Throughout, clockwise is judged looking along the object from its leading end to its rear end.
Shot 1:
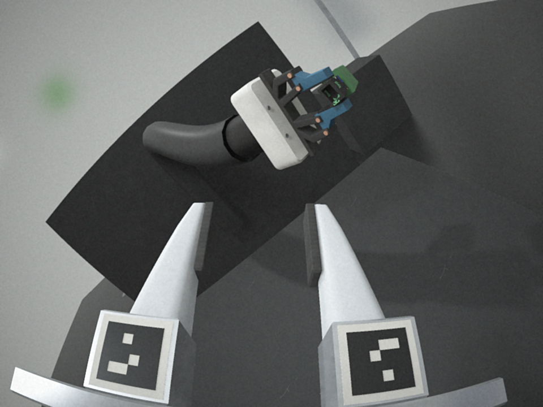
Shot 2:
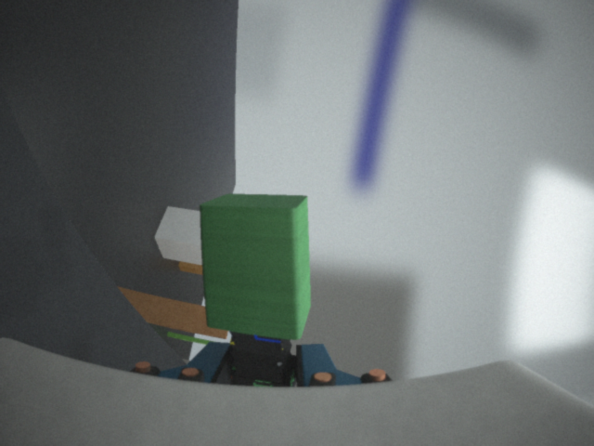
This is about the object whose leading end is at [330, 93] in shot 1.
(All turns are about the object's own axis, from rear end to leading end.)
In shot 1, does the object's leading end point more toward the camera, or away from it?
toward
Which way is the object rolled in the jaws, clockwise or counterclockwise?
counterclockwise
